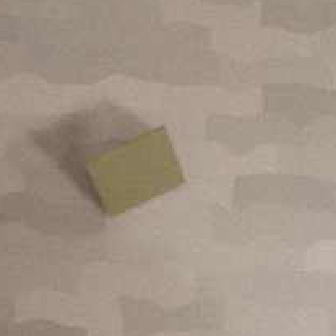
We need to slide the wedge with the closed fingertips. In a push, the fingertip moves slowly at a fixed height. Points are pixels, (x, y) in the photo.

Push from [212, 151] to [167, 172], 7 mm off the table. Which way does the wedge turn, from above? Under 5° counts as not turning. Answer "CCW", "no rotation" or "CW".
CW
